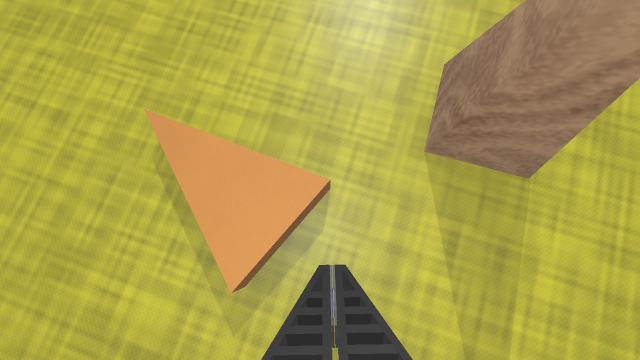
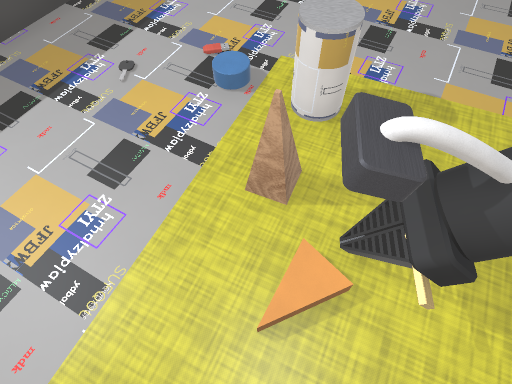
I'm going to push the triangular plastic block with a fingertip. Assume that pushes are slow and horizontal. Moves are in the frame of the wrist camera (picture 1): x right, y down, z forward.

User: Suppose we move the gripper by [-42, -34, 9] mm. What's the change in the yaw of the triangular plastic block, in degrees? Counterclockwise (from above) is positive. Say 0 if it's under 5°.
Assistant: 0

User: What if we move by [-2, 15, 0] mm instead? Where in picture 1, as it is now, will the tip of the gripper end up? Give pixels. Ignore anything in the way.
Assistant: [327, 313]

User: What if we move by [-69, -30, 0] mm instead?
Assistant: [165, 203]

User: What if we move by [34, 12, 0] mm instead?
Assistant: [413, 305]
